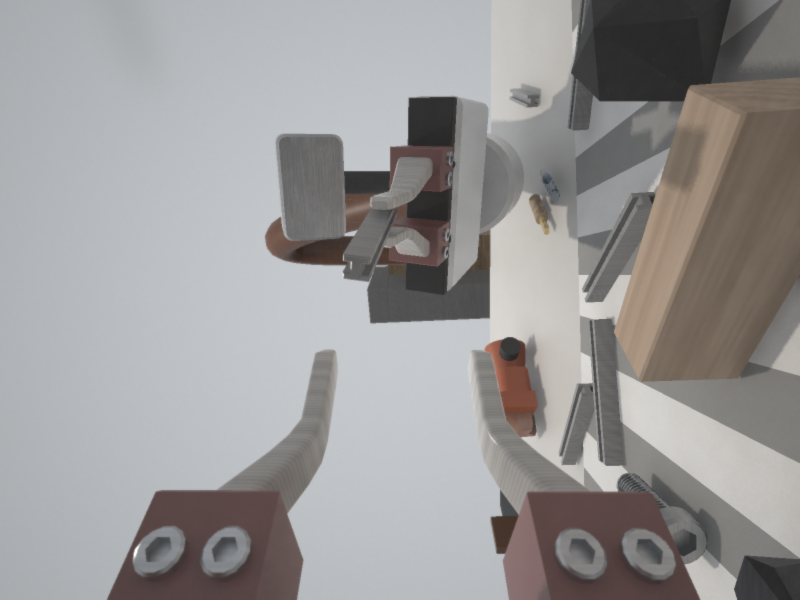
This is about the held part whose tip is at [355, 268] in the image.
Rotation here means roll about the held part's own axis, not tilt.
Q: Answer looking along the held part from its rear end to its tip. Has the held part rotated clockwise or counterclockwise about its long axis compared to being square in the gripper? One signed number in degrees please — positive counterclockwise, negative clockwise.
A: 5
